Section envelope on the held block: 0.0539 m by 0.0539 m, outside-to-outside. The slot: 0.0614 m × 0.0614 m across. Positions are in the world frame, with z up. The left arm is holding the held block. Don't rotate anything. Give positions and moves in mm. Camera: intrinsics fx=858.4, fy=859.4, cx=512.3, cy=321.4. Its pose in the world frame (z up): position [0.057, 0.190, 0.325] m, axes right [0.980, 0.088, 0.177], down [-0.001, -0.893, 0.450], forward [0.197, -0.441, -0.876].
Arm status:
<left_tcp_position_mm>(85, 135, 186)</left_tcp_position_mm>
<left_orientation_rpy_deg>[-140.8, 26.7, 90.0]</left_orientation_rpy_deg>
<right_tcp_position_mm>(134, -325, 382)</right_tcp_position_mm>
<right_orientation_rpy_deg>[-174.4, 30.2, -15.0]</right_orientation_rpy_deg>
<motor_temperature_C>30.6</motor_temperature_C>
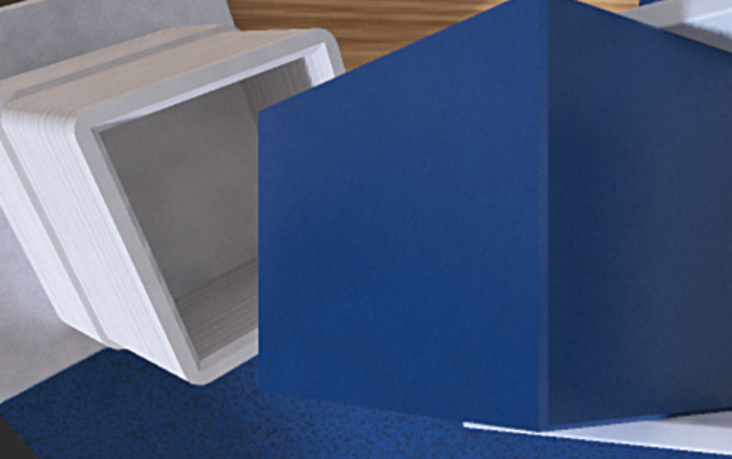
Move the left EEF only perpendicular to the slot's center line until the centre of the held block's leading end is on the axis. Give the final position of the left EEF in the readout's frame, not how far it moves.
(90, 139, 182)
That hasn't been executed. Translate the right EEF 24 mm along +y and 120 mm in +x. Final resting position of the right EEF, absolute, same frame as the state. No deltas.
(254, -301, 382)
